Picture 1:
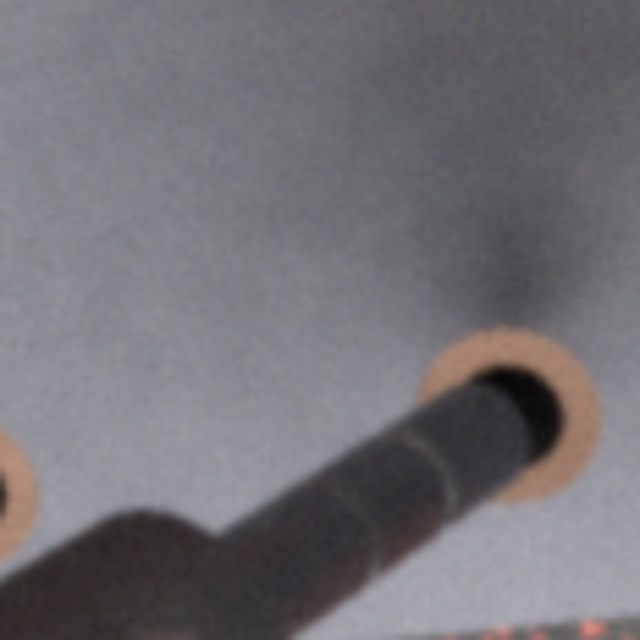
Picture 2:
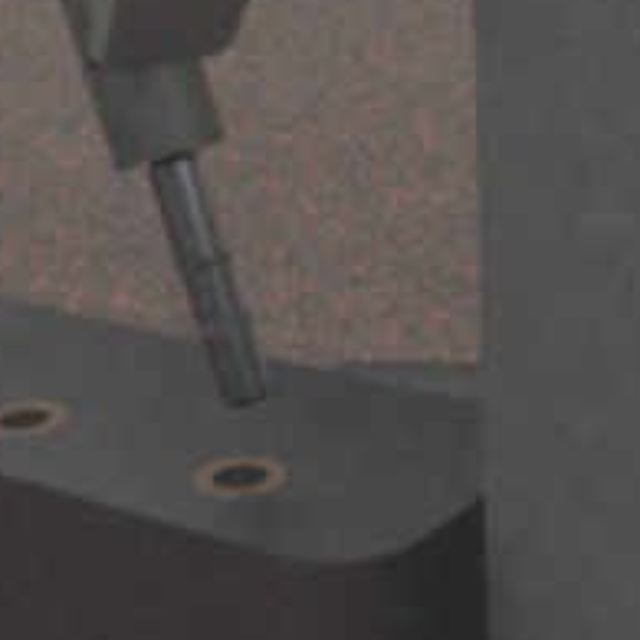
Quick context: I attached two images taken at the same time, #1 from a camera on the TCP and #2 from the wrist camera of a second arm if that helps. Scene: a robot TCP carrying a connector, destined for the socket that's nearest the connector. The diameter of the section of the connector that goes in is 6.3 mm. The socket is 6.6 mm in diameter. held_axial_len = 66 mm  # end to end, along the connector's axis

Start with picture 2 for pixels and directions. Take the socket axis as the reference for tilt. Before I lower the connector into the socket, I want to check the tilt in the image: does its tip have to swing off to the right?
No
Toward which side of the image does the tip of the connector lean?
Right
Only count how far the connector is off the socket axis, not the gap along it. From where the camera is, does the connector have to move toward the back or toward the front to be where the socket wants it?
front
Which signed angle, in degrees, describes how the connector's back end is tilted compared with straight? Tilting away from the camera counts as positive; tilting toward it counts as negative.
+15°
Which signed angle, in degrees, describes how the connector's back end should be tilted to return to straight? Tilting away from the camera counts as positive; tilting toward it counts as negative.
-15°
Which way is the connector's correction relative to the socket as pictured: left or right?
Left
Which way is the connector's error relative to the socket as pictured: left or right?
Right
